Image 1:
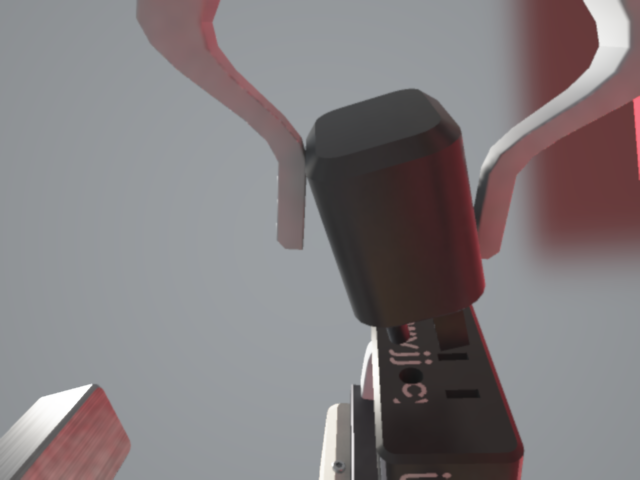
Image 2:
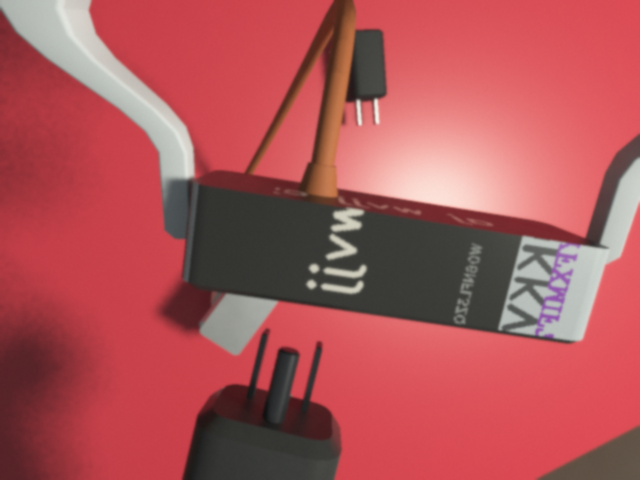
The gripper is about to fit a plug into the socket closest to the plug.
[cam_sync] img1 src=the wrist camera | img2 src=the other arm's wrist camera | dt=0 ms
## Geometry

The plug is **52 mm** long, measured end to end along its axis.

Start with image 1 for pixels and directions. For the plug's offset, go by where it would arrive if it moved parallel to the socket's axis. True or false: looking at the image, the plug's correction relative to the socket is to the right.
True
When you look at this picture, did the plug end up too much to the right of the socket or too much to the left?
left
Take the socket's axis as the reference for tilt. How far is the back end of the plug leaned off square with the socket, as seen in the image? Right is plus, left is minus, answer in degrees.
-10°
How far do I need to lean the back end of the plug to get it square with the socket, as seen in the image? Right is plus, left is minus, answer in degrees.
10°
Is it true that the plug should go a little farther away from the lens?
Yes
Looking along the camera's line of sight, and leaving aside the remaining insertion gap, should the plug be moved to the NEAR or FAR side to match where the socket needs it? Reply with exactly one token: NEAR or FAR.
FAR
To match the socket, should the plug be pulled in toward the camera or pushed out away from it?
Pushed out
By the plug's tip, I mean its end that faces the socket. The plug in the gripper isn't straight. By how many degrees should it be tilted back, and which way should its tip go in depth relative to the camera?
6°, tip toward the camera
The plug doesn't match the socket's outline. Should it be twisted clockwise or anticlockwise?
clockwise
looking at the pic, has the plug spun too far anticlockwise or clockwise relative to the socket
anticlockwise
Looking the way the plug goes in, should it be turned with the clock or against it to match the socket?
With it
